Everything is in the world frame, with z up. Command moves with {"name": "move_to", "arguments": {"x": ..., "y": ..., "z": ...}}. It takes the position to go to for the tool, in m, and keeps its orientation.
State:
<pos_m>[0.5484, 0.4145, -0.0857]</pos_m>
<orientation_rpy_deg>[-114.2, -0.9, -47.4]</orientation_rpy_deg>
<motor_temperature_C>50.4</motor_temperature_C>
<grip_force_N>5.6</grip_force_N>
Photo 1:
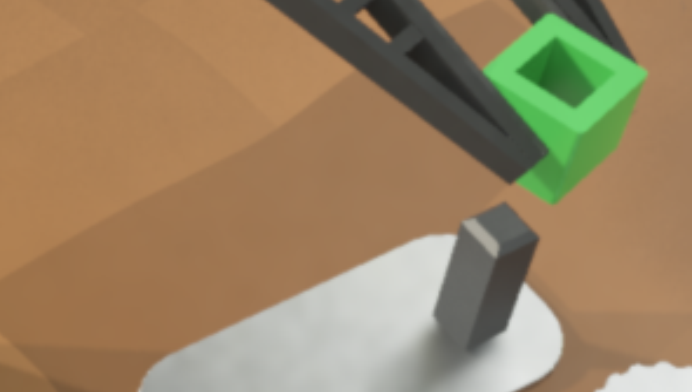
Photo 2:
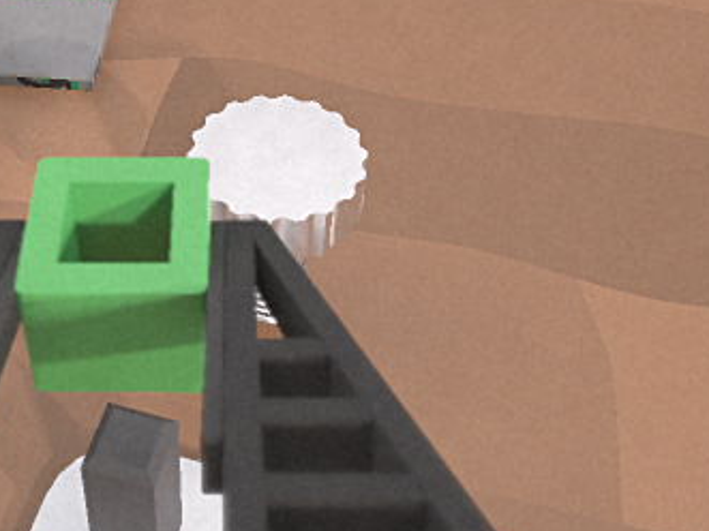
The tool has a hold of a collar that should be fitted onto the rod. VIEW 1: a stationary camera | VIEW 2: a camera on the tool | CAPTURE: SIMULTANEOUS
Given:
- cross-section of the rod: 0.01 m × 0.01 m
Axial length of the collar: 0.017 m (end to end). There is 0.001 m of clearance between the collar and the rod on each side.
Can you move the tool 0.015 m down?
{"name": "move_to", "arguments": {"x": 0.5484, "y": 0.4145, "z": -0.1007}}
